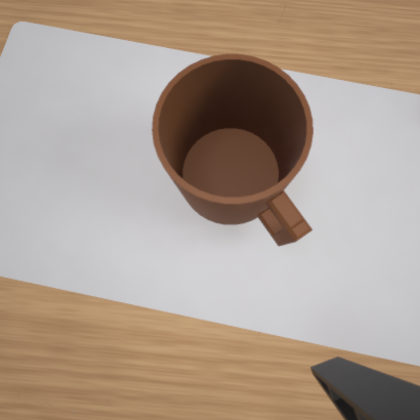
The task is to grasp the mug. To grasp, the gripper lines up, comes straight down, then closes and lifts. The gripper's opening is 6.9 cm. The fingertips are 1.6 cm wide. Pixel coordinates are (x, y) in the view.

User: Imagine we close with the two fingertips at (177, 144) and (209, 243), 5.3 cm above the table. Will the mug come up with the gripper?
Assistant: No.
